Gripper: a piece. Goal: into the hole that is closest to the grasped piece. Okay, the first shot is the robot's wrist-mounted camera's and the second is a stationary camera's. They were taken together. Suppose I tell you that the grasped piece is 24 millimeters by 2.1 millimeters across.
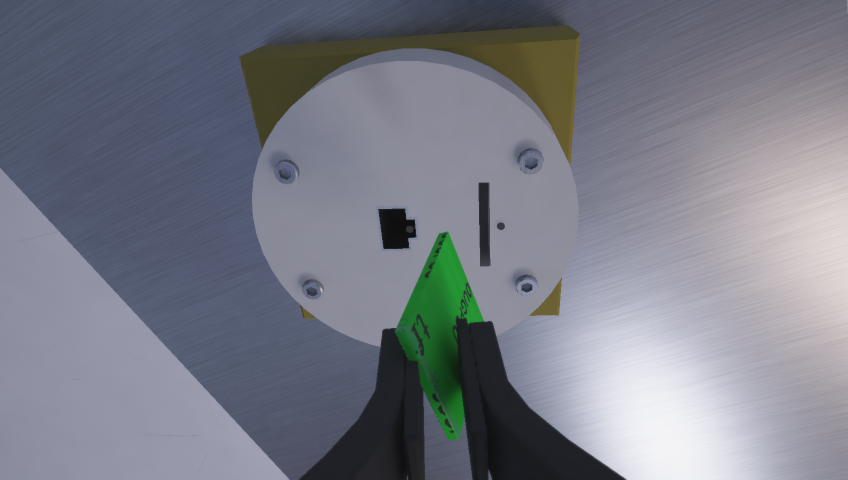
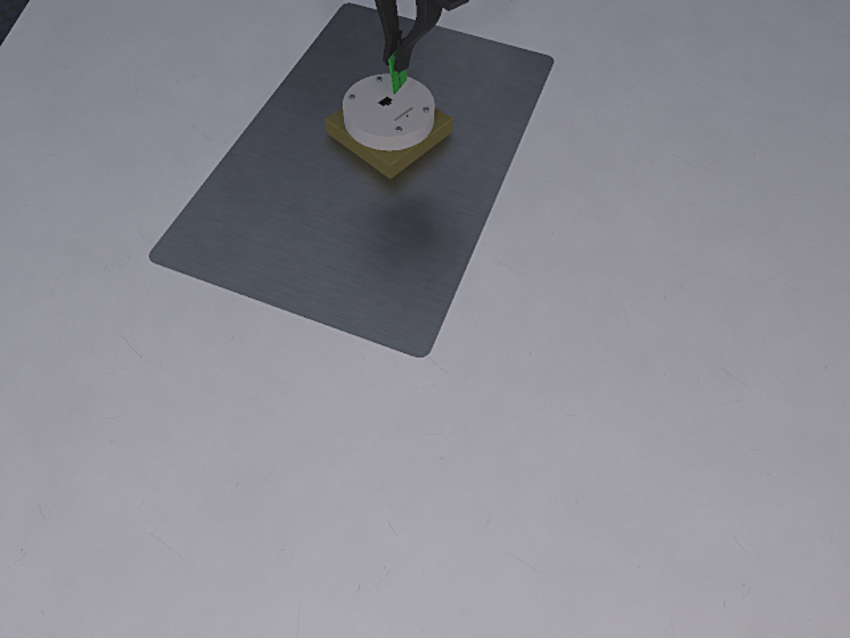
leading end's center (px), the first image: (463, 279)
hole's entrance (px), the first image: (484, 226)
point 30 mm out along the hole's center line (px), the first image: (489, 295)
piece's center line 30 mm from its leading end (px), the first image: (431, 380)
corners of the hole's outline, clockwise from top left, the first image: (478, 182), (489, 182), (490, 266), (480, 266)
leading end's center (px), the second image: (400, 86)
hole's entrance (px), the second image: (403, 113)
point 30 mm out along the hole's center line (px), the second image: (404, 86)
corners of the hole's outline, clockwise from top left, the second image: (393, 119), (412, 106), (414, 107), (395, 121)
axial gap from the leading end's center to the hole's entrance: 2.56 cm
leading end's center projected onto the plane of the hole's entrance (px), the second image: (400, 110)
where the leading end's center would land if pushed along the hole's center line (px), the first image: (463, 223)

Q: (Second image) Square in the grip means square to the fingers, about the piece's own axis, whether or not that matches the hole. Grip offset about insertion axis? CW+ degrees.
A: -17°

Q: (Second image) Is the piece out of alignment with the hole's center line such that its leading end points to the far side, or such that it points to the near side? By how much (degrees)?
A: near side, 7 deg

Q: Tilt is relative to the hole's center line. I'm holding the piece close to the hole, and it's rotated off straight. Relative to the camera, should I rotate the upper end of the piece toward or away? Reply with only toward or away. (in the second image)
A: toward

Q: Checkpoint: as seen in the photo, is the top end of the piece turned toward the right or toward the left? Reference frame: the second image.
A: left

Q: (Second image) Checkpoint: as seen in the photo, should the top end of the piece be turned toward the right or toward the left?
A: right

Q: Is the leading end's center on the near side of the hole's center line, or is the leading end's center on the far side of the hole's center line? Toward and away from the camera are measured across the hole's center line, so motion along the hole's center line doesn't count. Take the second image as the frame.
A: far side

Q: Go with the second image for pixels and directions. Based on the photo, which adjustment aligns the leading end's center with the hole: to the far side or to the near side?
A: near side

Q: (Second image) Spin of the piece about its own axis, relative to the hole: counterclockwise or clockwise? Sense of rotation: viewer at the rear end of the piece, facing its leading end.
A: counterclockwise
